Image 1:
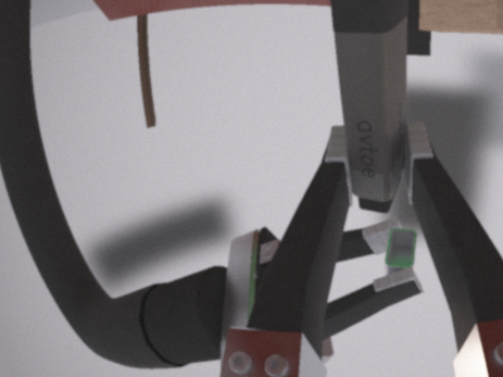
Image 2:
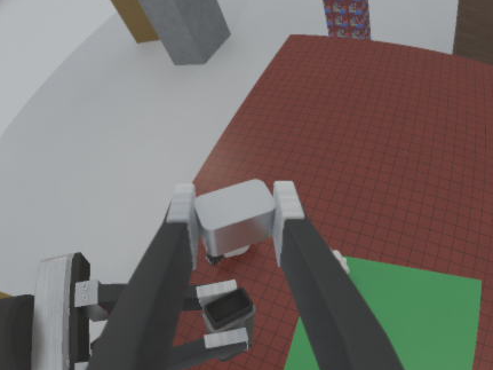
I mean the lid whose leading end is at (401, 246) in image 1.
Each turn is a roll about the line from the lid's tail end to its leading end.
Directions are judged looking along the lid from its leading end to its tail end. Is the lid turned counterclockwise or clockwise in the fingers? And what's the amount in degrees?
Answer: clockwise, 20°
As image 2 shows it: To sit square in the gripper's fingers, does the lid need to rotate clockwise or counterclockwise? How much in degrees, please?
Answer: clockwise, 20°
